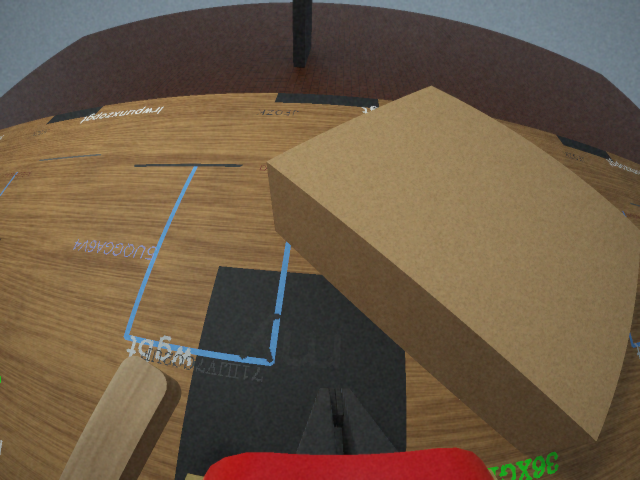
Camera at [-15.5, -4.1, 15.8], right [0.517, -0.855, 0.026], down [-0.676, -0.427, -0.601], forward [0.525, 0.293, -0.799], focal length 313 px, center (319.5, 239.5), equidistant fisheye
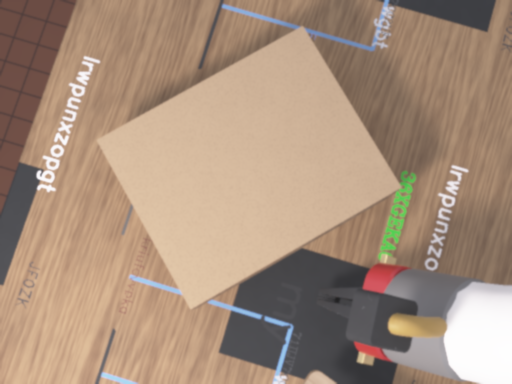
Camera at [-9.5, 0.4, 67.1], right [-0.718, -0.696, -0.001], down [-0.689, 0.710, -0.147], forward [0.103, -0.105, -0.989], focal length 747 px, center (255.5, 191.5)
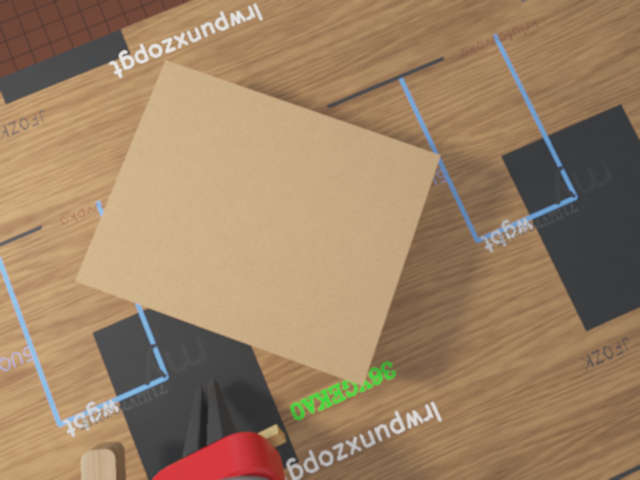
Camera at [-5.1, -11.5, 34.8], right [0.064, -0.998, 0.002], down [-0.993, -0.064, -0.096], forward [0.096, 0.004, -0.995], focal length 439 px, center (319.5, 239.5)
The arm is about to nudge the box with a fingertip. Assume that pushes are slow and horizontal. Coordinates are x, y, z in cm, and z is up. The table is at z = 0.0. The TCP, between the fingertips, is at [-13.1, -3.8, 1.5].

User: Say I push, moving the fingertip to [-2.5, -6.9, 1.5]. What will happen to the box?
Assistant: It slides along with almost no turn.

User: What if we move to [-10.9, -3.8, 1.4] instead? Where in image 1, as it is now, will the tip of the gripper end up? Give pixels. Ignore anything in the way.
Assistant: [357, 355]

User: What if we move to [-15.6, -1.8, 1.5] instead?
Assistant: [265, 415]

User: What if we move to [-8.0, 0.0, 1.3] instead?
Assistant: [319, 275]

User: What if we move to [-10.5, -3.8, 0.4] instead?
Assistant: [358, 354]

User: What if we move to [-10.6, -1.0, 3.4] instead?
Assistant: [309, 306]
